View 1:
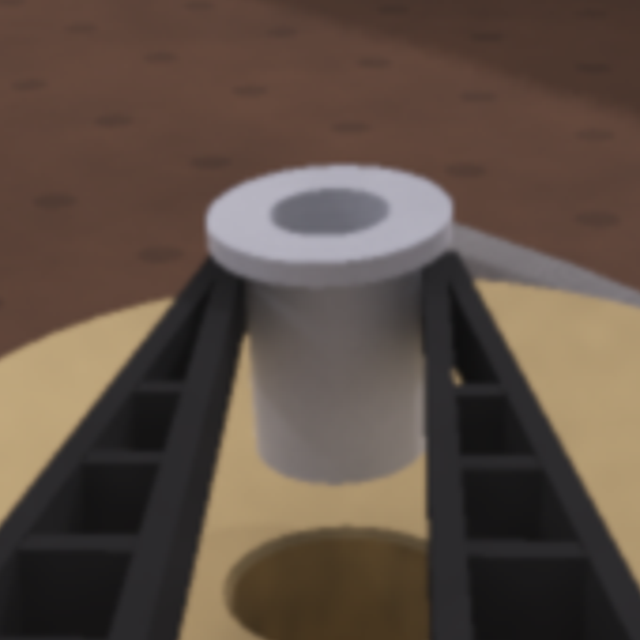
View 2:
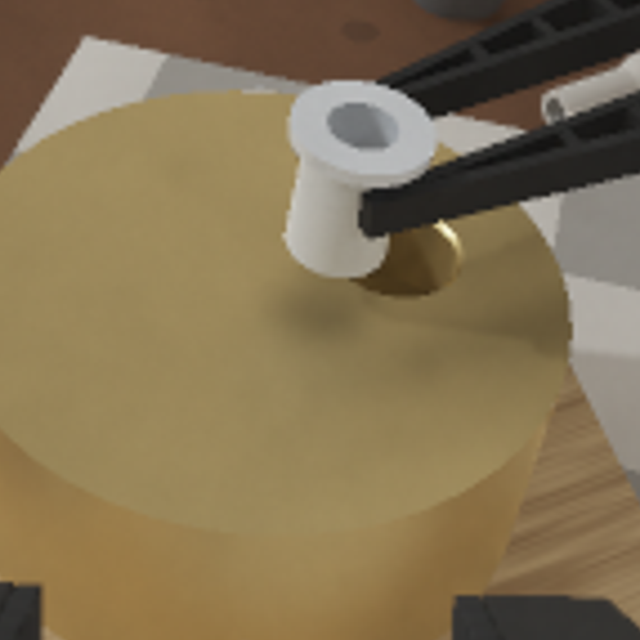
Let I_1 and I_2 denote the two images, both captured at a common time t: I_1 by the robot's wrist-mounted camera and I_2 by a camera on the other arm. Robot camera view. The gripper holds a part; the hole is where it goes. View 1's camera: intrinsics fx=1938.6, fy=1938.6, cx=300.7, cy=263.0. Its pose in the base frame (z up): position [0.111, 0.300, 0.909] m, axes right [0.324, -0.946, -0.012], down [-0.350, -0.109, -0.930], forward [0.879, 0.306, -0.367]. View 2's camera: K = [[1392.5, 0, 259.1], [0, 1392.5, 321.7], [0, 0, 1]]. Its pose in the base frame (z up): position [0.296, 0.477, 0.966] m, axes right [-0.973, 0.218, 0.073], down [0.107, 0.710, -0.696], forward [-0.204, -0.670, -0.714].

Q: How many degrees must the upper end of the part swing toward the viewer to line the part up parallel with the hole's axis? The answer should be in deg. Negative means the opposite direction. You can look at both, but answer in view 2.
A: 0
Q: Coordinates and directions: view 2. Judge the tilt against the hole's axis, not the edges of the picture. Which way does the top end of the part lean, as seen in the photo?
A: Right
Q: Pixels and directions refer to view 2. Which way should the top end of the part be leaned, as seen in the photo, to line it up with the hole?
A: Left
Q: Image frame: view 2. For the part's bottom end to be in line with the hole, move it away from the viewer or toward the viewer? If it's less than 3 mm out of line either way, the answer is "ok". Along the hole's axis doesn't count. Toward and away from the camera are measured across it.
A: Away
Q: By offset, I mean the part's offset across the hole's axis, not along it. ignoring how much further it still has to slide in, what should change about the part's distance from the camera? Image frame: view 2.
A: make it farther
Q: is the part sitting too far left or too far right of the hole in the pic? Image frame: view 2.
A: too far left
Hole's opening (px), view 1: [348, 588]
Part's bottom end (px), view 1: [341, 440]
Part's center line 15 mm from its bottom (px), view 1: [332, 273]
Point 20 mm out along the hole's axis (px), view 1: [348, 350]
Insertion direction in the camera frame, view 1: [0.01, 0.93, 0.37]
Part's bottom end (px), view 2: [335, 241]
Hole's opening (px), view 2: [396, 250]
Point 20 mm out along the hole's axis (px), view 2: [418, 140]
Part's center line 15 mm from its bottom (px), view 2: [356, 157]
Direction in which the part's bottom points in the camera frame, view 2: [-0.14, 0.68, 0.72]
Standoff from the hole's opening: 6.8 mm
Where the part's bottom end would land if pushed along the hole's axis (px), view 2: [330, 277]
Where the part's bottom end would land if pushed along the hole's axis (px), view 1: [342, 513]
